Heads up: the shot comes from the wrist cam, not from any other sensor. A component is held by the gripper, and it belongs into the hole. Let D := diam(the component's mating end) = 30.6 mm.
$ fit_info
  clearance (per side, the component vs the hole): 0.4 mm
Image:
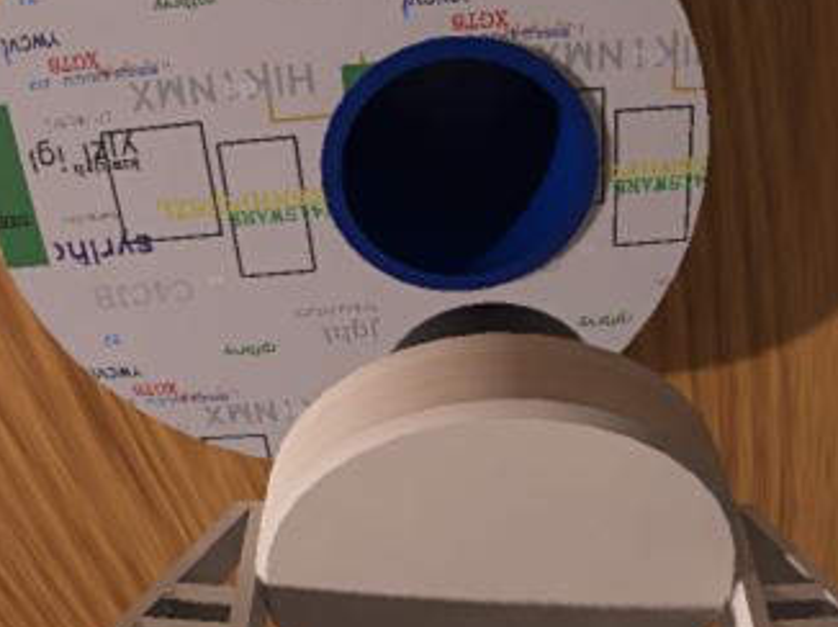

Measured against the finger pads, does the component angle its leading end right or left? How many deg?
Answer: 0 degrees
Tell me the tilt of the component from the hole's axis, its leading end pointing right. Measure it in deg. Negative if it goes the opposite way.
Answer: +3
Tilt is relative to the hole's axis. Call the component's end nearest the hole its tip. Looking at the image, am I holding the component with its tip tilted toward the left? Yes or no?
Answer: No
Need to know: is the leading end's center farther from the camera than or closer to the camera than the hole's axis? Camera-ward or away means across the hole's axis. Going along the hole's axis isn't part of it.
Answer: farther
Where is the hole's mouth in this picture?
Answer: (461, 172)
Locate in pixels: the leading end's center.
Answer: (490, 394)
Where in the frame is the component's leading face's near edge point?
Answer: (477, 303)
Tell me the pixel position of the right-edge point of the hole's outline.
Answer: (580, 155)
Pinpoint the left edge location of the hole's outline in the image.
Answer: (342, 190)
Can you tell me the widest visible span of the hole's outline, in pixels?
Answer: 240 px
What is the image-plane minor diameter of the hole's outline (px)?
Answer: 216 px
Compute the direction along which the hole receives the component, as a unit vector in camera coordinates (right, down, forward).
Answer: [-0.05, -0.49, 0.87]
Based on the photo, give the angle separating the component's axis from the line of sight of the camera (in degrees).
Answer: 39 degrees
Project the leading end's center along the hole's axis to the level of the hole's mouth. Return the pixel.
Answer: (470, 251)
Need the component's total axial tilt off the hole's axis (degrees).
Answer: 3 degrees
